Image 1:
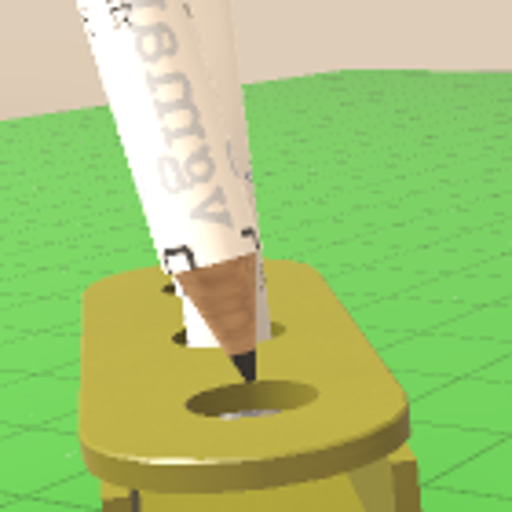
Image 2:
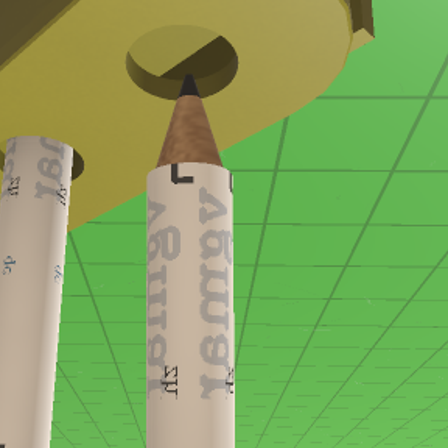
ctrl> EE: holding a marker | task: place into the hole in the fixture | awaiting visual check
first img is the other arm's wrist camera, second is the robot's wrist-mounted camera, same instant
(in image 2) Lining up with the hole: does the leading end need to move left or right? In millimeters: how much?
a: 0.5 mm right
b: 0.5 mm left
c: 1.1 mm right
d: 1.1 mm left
d

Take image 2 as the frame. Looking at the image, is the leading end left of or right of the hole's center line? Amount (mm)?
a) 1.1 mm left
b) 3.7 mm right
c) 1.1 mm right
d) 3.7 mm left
c

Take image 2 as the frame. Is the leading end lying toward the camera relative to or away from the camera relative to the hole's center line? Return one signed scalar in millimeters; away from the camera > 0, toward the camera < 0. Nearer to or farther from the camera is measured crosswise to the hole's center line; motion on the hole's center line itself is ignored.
-1.0

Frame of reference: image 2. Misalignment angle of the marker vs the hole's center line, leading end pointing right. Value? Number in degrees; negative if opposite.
-1

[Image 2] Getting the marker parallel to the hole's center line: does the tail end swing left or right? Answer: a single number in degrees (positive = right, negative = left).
-1

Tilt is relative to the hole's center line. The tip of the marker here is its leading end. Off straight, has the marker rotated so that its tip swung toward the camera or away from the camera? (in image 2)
Toward the camera

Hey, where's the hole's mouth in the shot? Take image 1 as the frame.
(252,398)

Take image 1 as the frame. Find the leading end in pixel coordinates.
(251,381)

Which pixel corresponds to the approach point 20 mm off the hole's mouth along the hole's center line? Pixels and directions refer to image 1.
(232,233)

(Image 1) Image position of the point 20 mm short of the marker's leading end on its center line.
(199,216)

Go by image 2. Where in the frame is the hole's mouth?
(181,65)

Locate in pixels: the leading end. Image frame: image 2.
(189,75)

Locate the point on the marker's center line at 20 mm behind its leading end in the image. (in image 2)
(189,214)

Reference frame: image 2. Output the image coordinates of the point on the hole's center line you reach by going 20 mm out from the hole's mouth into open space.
(178,189)

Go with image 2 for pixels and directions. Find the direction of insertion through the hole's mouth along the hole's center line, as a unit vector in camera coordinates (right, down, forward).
[0.03, -0.94, 0.33]

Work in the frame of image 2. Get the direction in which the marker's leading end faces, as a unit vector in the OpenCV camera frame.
[0.00, -0.99, 0.12]

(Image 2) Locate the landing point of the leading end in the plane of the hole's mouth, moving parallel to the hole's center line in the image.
(189,60)

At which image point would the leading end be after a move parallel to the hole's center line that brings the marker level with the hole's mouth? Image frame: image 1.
(253,401)
